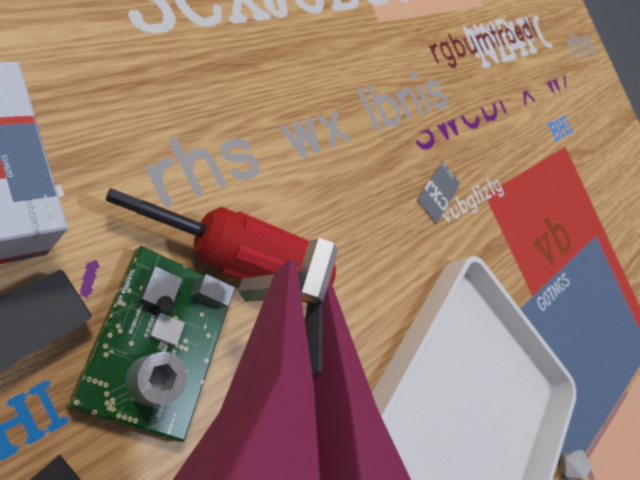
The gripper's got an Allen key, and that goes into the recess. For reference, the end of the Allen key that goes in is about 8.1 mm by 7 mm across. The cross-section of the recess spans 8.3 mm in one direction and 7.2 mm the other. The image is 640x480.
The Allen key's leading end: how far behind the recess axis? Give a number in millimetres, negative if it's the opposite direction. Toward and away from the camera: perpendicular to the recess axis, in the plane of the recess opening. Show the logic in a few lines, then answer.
Tip at (248, 289), recess at (163, 377)
Gap along the axis ≈ 8.6 mm
Pushed straight in, it lands at (235, 294)
Its miss has a component of 91.3 px away from the viewer
Scale that way ≈ 3.15 px/mm
Offset = 91.3 / 3.15 = 29.0 mm
Answer: 29.0
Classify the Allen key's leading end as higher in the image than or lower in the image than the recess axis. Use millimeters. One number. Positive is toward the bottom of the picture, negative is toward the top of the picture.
-17.3
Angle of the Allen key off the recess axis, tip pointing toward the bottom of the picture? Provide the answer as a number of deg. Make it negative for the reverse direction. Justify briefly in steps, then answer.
Tip at (248, 289)
30 mm back along its center line: (308, 283)
If it were straight, that would be at (304, 268)
The difference has a component of 15.8 px toward the bottom of the picture
At about 3.83 px/mm, that's 15.8 / 3.83 = 4.1 mm
Its back end leans asin(4.1 / 30) = 8° that way, so its tip points toward the top of the picture
Answer: -8
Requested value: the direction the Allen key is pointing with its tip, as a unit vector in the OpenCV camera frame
[-0.63, 0.13, 0.77]
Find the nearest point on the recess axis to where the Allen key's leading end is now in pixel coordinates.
(174, 375)
